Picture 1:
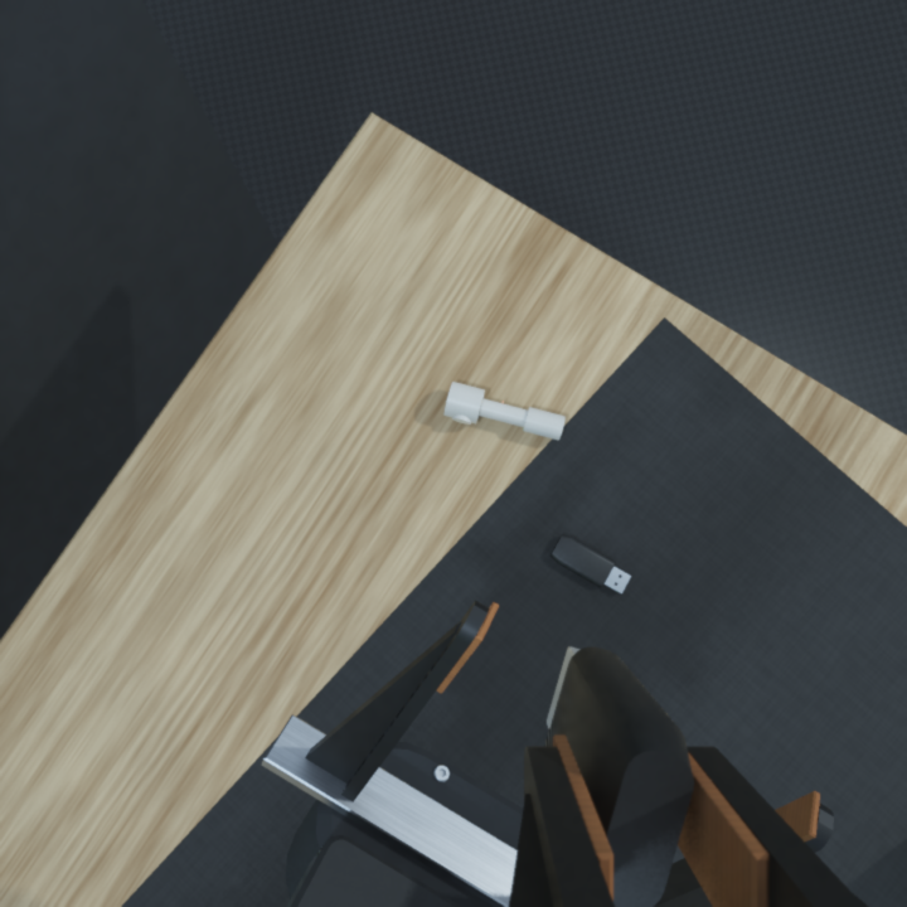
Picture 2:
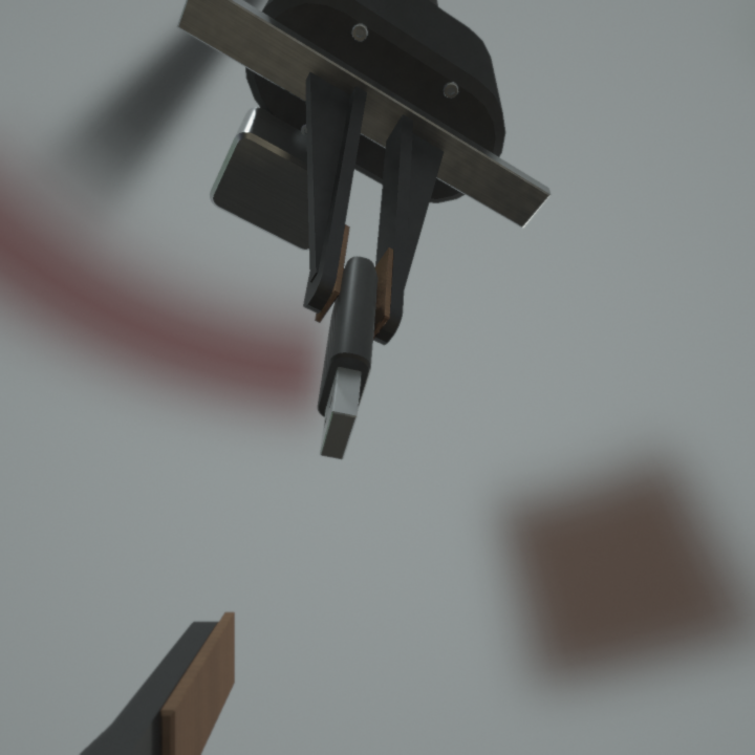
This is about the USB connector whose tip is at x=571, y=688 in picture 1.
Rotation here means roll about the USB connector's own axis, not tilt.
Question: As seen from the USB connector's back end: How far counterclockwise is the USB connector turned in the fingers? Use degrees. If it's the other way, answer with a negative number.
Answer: -16
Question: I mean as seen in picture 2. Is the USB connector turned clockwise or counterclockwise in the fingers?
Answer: Counterclockwise
